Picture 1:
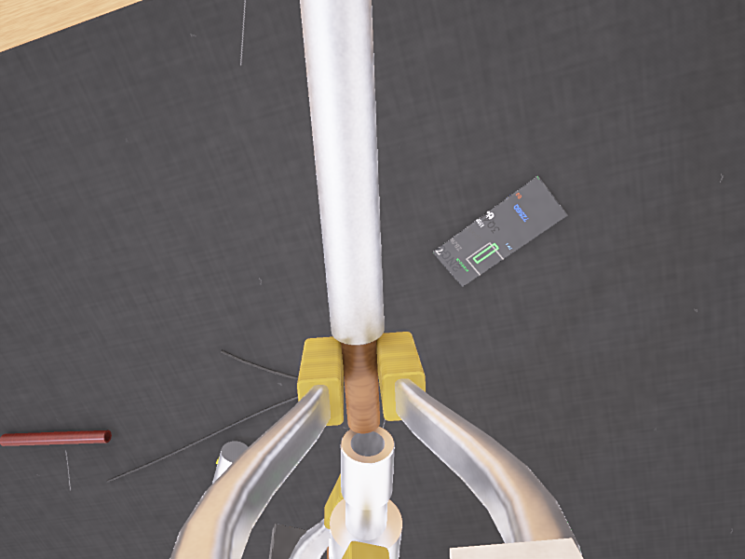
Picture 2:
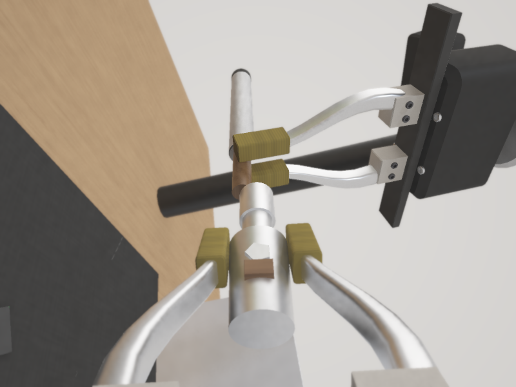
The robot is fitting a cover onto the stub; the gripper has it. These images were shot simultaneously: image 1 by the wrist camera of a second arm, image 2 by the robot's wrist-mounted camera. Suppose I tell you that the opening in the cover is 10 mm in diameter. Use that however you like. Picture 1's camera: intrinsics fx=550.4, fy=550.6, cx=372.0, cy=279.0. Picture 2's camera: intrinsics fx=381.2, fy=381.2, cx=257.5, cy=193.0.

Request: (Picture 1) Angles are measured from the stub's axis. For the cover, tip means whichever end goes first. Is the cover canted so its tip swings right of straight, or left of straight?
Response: Right

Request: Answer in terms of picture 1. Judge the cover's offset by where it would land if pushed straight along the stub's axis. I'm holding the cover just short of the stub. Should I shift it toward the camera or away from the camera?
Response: I should shift it away from the camera.

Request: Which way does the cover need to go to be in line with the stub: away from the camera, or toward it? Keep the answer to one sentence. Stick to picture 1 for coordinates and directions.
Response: It needs to go away from the camera.

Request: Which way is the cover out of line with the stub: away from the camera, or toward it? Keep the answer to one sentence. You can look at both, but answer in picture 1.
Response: It is out of line toward the camera.

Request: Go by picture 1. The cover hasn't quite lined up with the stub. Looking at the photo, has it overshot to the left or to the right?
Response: It has overshot to the right.
